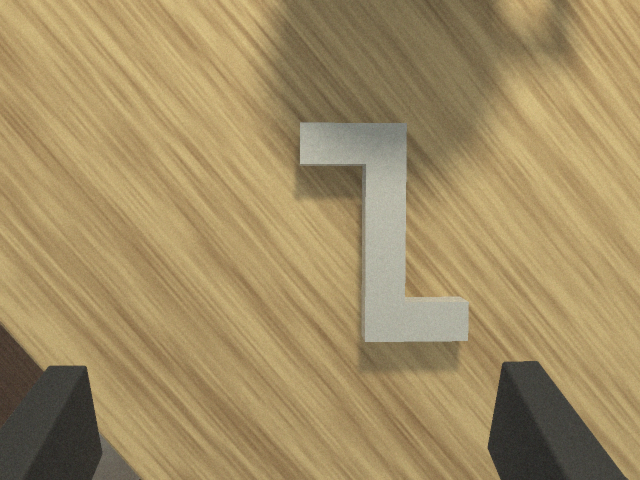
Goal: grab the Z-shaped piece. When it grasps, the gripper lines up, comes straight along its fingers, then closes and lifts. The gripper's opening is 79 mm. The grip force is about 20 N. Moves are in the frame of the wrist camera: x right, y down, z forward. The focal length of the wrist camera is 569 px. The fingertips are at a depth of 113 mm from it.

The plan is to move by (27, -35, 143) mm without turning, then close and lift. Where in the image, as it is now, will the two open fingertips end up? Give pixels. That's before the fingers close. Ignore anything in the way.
(281, 237) and (456, 237)

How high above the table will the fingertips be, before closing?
10 mm

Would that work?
Yes.

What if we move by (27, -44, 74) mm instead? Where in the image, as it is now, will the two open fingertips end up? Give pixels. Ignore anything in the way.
(269, 206) and (508, 207)
